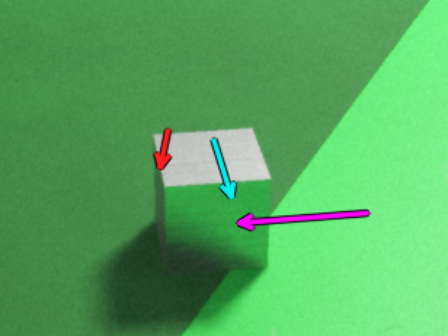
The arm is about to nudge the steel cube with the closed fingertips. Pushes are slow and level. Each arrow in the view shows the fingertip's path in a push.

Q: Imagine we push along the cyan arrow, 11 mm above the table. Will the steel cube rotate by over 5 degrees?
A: Yes
